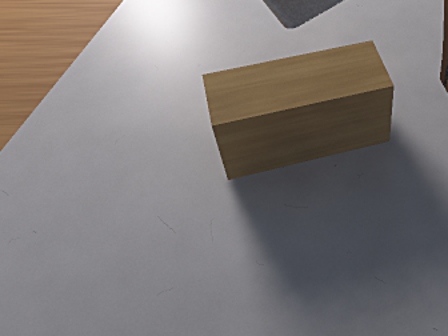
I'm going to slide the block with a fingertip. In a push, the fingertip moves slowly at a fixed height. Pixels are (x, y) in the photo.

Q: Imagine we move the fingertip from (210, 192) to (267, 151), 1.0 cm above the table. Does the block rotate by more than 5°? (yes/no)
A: yes
